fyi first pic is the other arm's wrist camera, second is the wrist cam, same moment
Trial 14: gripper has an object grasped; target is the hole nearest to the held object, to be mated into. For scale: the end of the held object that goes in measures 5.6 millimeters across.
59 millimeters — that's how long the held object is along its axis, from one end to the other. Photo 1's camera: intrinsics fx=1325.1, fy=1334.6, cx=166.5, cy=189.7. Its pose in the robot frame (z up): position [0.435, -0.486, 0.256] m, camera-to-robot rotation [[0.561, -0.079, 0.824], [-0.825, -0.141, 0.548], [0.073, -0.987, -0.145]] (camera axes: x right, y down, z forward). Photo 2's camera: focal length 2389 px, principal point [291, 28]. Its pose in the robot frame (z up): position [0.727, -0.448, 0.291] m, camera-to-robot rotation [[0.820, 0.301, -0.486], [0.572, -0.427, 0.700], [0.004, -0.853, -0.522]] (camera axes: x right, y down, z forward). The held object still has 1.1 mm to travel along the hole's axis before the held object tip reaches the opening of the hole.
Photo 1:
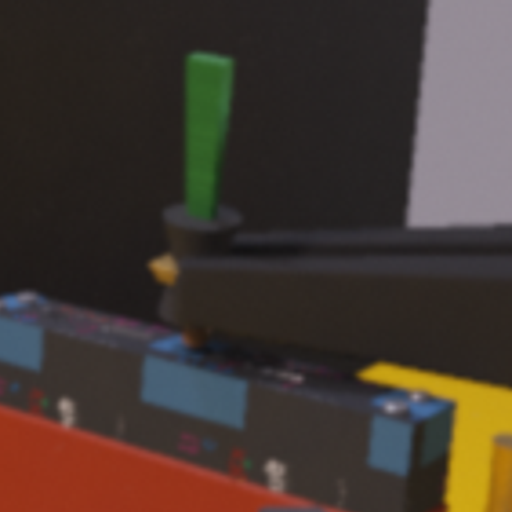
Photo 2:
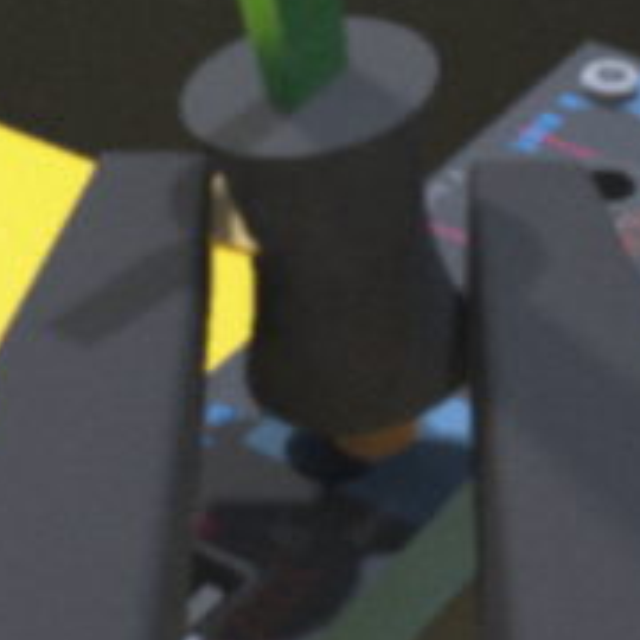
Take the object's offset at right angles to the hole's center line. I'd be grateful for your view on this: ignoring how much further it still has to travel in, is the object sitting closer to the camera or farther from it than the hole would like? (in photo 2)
farther
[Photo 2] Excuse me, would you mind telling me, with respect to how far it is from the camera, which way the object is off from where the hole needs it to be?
Too far from the camera
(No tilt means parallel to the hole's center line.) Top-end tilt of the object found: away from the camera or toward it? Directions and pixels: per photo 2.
The top end is tilted 2° away from the camera.
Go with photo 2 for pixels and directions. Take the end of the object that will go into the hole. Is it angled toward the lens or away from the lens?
Toward the lens
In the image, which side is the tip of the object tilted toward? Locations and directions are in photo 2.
Right
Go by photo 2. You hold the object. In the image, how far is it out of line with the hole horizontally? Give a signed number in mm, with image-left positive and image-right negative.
-3 mm
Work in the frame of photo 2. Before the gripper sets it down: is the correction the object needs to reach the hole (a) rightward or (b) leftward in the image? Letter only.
b
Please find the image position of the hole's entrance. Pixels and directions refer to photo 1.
[199, 350]
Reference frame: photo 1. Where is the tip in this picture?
[195, 341]
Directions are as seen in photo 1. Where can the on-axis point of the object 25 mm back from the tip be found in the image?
[201, 227]
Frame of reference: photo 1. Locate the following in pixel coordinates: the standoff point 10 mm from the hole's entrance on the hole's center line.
[203, 302]
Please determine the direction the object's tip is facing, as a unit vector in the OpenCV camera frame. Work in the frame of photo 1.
[-0.04, 0.95, 0.32]
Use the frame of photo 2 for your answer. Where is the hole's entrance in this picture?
[331, 451]
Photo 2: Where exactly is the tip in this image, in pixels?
[377, 431]
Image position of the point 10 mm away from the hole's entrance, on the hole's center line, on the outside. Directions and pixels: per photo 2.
[333, 333]
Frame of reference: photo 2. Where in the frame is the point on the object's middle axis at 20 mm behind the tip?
[328, 182]
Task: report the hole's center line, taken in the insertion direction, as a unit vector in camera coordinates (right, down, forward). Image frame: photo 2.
[0.00, 0.85, 0.52]
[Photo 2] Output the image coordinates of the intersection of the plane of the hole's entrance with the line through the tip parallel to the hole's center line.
[377, 443]
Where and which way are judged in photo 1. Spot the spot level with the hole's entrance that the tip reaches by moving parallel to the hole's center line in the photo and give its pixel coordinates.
[195, 346]
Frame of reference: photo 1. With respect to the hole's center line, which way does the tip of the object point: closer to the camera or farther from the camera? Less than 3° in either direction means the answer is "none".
Farther
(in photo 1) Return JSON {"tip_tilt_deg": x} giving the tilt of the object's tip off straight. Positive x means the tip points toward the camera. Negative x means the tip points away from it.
{"tip_tilt_deg": -10}
